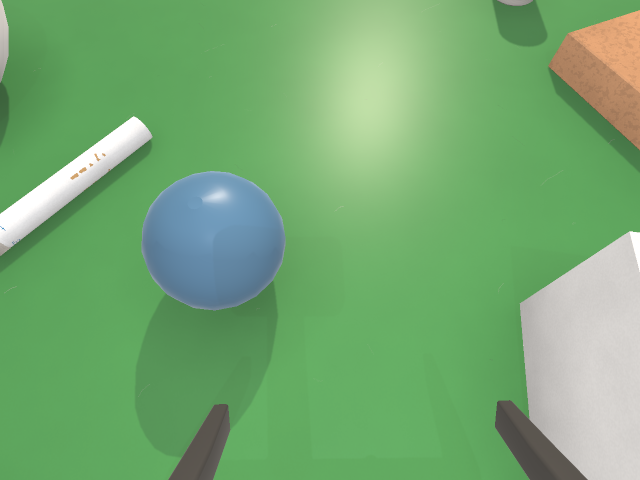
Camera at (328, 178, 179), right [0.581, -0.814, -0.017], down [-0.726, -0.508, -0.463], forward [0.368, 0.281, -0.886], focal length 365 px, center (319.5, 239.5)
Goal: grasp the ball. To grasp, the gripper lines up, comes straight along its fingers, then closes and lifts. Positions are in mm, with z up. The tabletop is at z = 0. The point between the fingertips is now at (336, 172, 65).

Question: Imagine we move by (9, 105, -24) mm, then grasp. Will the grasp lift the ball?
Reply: No
